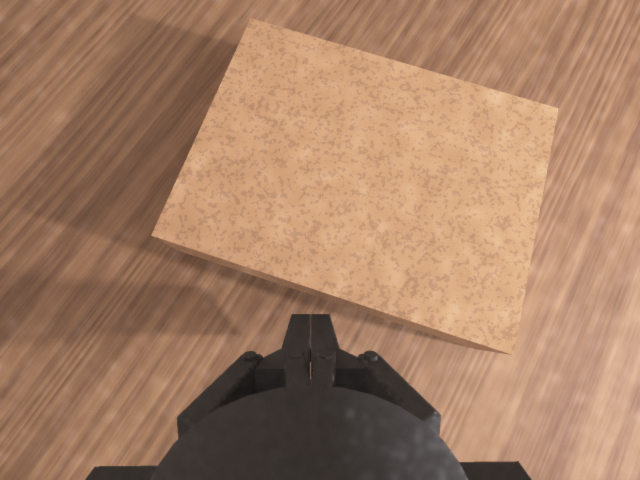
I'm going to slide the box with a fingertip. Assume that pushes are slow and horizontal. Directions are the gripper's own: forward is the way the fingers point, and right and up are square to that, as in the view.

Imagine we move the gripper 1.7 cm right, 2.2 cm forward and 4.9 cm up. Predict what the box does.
It slides along with almost no turn.

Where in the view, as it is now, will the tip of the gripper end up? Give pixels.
(346, 223)

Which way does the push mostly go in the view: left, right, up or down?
up

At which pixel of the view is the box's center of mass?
(362, 182)
